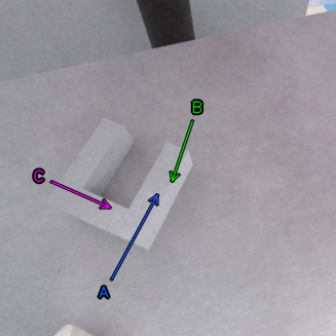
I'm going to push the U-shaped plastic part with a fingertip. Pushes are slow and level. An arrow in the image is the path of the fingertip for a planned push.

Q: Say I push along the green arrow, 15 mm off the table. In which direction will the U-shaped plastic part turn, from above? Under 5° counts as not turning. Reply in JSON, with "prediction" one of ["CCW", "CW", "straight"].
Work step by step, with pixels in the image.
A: The push goes from (192, 120) to (172, 181).
In the image, it goes mostly down.
The center of mass is at (121, 188).
The push's line passes right of the center of mass.
Pushing down, right of the center of mass, turns it clockwise.
Answer: {"prediction": "CW"}
